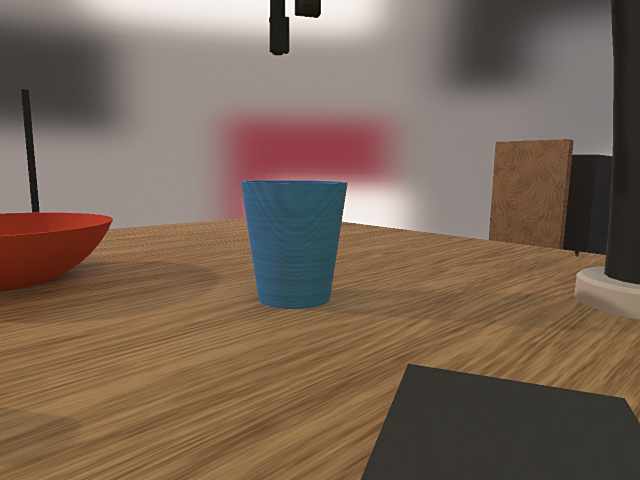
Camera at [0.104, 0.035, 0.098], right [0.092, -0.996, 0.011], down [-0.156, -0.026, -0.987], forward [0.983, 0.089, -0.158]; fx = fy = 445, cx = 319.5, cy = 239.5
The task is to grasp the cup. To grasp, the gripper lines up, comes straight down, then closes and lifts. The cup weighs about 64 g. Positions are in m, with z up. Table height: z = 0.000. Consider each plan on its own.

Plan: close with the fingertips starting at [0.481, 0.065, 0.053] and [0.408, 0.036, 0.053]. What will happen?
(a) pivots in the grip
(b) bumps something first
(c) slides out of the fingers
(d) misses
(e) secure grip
c

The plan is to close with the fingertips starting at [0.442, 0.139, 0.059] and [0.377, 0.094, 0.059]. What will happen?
It slips out as the fingers close.
